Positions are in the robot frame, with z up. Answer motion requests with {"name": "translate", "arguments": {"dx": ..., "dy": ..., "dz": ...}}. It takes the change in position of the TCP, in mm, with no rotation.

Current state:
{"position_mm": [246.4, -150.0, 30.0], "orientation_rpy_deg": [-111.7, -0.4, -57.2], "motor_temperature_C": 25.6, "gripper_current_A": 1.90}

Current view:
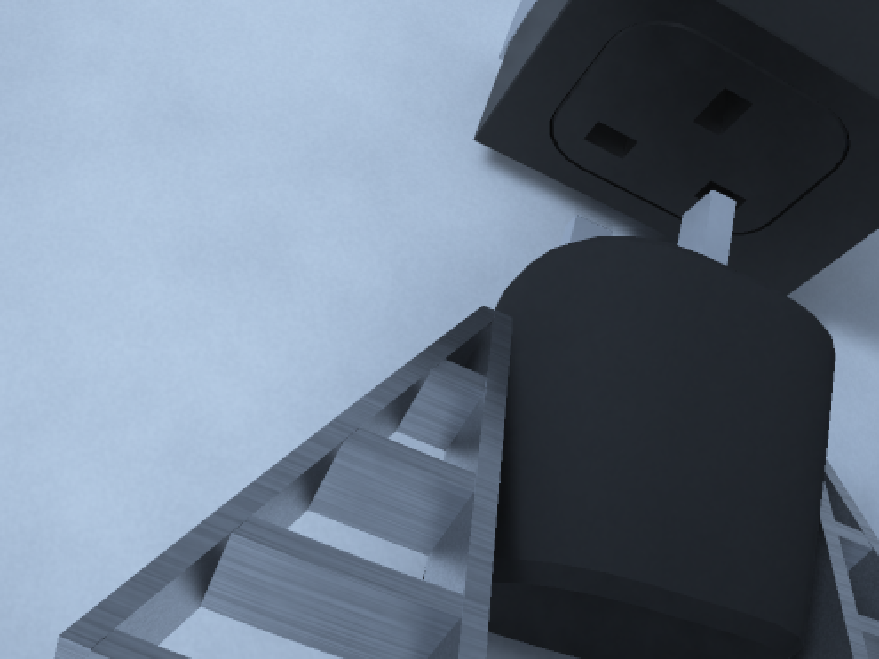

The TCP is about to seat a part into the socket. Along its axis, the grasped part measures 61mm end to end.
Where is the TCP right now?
[246.4, -150.0, 30.0]
